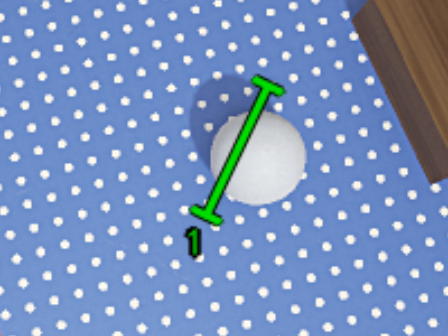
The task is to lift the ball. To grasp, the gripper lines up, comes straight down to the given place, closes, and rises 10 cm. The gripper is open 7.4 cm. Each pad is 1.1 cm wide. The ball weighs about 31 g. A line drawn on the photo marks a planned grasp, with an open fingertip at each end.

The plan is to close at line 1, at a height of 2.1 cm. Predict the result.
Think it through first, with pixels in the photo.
Open fingertips: [206, 215] and [268, 85]
Way in: clear.
The fingers overlap it by 2.5 cm from their tips.
Width at the pads: 4.4 cm
Once gripped, the pads press on it about 10° from head-on.
Weight: about 31 g
Center of mass: [257, 157], 1.0 cm horizontally from the middle of where it's gripped
The pads can hold that.
Answer: It's held firmly, and lifts cleanly.
